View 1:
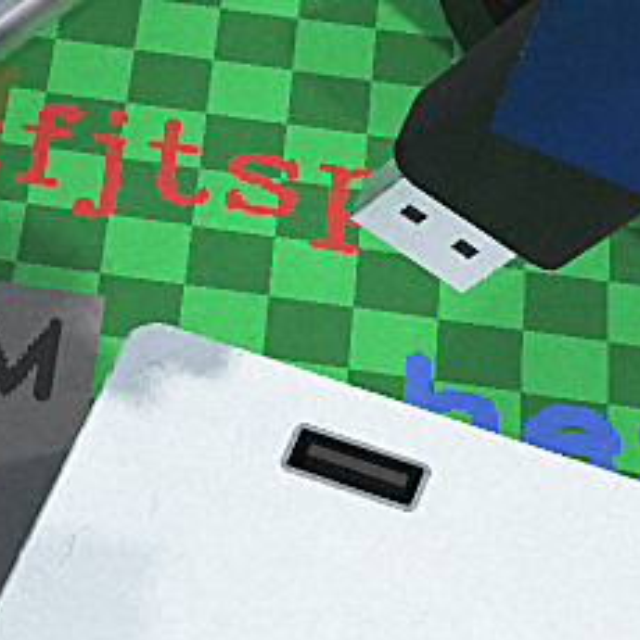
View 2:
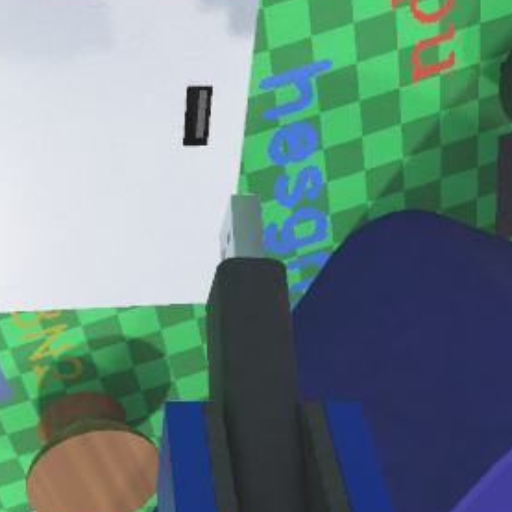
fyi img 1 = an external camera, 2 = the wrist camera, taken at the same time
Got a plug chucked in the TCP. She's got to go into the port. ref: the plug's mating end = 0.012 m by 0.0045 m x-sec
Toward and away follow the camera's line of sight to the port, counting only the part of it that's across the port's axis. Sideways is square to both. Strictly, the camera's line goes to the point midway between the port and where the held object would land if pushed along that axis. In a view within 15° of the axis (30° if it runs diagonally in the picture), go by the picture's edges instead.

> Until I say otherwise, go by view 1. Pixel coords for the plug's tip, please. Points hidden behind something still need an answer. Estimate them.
(414, 236)
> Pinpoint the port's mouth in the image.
(355, 467)
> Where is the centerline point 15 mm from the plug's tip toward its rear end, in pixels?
(508, 166)
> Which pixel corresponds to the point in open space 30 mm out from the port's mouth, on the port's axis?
(398, 261)
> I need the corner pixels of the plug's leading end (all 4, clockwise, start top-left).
(365, 177), (480, 253), (462, 295), (346, 218)
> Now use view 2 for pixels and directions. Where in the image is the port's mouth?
(197, 116)
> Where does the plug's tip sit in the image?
(239, 215)
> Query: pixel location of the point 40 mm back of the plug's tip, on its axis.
(256, 478)
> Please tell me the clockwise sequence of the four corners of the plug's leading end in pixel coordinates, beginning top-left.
(230, 192), (261, 194), (247, 236), (218, 235)
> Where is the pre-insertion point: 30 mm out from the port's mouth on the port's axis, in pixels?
(234, 198)
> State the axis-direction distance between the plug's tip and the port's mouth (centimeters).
3.37 cm
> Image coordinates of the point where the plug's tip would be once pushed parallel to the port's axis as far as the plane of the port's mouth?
(197, 120)
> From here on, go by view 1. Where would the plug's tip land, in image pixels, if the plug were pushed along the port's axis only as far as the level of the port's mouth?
(364, 469)
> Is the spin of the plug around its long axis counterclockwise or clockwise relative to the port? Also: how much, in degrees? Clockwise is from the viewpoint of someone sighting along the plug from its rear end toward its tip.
0°
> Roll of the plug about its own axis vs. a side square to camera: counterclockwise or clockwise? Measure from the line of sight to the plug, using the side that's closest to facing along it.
Counterclockwise
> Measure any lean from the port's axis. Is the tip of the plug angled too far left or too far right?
Too far left
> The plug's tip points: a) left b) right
a
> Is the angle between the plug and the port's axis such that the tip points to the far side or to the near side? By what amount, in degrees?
Far side, 11°
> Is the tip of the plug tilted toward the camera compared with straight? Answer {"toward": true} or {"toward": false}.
{"toward": false}
